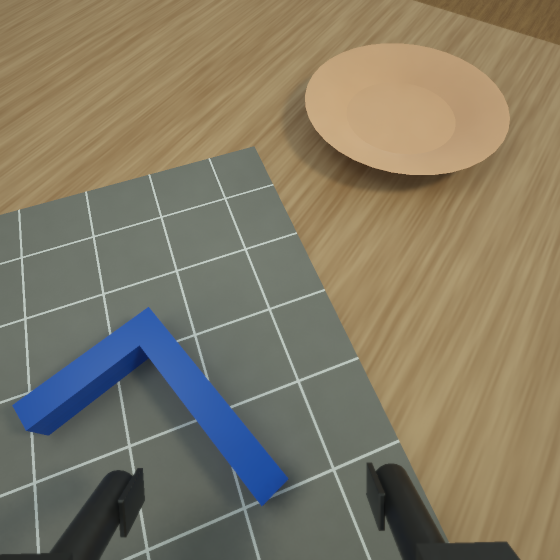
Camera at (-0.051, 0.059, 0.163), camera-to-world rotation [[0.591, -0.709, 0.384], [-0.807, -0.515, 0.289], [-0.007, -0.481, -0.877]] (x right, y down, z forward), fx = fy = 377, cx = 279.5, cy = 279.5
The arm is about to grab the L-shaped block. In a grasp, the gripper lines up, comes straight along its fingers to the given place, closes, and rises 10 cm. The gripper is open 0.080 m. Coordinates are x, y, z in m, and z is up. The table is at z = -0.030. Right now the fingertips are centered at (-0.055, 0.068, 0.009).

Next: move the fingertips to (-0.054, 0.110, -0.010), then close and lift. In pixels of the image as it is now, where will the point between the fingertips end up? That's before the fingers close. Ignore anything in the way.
(184, 414)

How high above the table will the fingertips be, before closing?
0.020 m

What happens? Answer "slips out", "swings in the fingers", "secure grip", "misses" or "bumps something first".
slips out

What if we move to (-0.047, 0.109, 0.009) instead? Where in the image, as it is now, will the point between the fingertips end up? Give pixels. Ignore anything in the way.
(187, 395)

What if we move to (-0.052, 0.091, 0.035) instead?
(199, 424)

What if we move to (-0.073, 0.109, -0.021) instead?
(161, 457)

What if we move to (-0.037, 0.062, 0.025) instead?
(300, 444)

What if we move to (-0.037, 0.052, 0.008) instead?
(320, 465)
